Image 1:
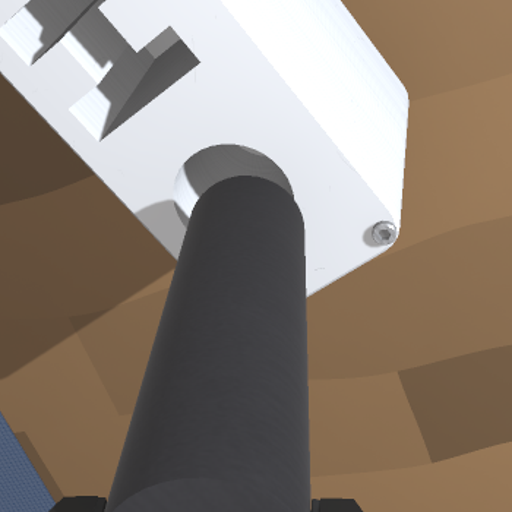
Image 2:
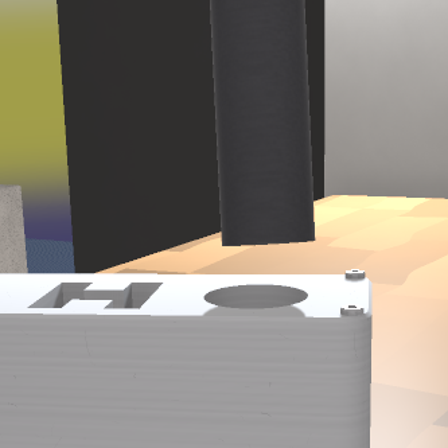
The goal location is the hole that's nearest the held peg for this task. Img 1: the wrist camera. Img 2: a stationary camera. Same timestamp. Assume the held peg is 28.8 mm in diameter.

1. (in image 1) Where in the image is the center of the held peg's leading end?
(246, 231)
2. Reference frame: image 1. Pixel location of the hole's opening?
(233, 200)
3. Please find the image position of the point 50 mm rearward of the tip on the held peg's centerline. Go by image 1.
(235, 319)
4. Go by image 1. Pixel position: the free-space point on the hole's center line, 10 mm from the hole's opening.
(226, 219)
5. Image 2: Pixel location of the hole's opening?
(255, 295)
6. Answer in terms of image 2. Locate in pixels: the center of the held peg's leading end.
(268, 243)
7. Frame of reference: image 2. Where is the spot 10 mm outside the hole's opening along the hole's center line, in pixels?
(254, 264)
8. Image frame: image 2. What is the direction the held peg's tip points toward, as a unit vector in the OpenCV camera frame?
[0.05, 1.00, 0.05]
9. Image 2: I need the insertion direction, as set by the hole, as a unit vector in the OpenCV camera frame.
[0.05, 0.97, 0.26]
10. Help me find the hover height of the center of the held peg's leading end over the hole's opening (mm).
15.6 mm
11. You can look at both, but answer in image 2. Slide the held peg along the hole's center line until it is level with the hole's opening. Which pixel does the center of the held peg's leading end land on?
(268, 292)
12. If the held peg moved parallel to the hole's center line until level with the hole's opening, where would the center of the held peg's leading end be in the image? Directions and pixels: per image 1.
(256, 201)
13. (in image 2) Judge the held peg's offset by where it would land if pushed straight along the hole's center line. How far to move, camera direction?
4.5 mm toward the camera.
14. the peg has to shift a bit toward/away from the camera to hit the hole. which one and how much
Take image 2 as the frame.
toward, 4.5 mm
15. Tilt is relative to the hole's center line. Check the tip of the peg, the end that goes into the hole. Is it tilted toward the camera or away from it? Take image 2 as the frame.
Toward the camera
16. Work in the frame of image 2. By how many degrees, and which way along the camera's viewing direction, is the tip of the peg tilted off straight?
11.7° toward the camera
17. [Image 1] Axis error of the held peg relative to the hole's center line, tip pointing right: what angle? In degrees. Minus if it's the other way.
-3.5
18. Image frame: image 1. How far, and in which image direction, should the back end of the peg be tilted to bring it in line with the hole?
3.5° to the left
